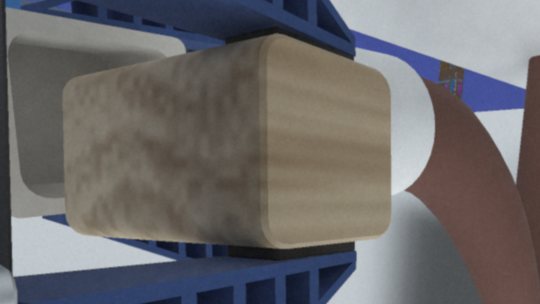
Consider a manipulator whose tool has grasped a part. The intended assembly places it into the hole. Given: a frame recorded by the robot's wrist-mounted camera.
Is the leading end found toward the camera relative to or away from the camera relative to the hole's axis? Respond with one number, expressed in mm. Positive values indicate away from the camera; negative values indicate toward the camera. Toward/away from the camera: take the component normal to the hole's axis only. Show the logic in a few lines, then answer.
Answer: Leading end at x=144, y=160, hole at x=105, y=118
Gap along the axis ≈ 12.7 mm
Pushed straight in, it lands at x=114, y=157
Its miss has a component of 8.6 px away from the camera
Scale that way ≈ 4.35 px/mm
Offset = 8.6 / 4.35 = 2.0 mm
Answer: +2.0
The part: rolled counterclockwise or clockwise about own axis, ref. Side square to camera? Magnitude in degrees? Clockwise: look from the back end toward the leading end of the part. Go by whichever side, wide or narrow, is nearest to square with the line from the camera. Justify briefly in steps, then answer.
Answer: Across its leading end, its midline runs from x=143, y=91 to x=145, y=229
Square to the camera, that would run from x=134, y=89 to x=154, y=228
So it's rolled about 7° clockwise
Answer: clockwise, 7°
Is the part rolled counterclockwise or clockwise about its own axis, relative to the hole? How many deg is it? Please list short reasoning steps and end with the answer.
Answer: Across its leading end, its midline runs from x=143, y=91 to x=145, y=229
Matched to the hole, that would run from x=135, y=90 to x=153, y=228
So it's rolled about 6° clockwise
Answer: clockwise, 6°
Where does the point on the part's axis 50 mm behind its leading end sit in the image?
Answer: x=301, y=151
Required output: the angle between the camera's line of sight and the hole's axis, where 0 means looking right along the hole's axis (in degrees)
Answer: 27°
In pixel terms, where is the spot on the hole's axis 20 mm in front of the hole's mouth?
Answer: x=155, y=120
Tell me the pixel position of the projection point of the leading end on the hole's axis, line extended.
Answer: x=136, y=119
